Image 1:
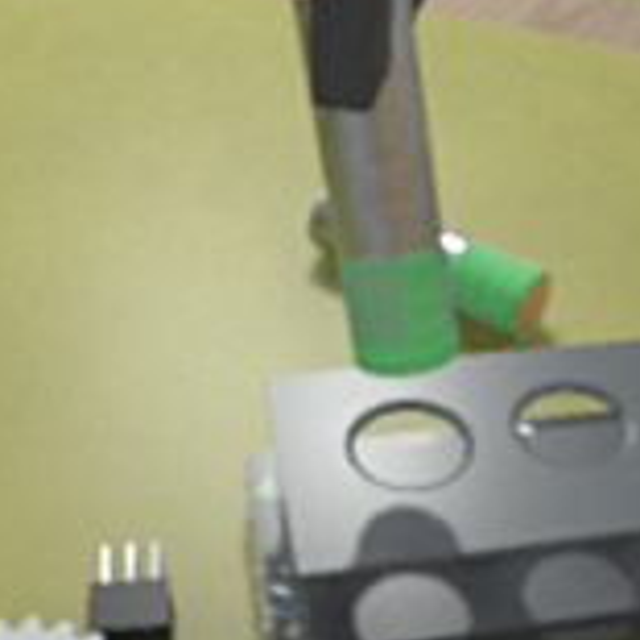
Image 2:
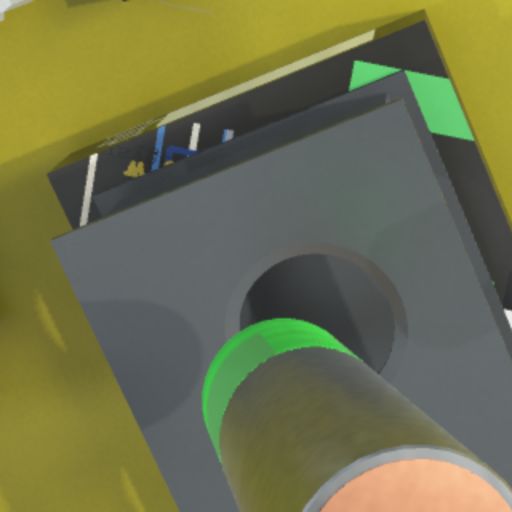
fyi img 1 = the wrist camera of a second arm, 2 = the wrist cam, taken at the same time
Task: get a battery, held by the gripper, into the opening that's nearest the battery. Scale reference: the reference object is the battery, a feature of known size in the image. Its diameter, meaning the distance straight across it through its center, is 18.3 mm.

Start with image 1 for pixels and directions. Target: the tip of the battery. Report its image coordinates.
(406, 356)

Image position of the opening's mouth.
(409, 443)

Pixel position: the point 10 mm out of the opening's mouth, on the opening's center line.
(410, 403)

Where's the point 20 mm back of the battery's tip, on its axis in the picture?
(390, 247)

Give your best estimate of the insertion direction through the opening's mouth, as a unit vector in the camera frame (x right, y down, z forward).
[0.02, 0.65, 0.76]

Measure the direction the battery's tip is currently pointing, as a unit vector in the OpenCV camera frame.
[0.16, 0.83, 0.53]

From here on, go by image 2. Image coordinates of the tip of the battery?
(281, 396)

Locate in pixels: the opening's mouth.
(316, 330)

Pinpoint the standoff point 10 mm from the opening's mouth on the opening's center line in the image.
(310, 358)

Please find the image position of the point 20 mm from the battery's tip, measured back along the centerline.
(308, 434)

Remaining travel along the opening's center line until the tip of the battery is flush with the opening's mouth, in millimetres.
23 mm

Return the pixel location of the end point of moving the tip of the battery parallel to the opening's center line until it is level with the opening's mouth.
(298, 327)

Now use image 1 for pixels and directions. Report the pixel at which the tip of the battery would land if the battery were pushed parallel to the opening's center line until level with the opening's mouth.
(404, 451)

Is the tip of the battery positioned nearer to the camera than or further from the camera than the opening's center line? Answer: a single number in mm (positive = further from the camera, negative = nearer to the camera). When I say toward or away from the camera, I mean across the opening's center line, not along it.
-2

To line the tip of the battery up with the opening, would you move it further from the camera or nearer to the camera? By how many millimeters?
2 mm further

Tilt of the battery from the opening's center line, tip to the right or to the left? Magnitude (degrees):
9° right

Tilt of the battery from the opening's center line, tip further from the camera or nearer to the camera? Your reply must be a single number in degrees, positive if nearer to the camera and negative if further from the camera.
16

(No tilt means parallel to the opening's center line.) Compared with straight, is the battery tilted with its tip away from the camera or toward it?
It's tilted with its tip toward the camera.
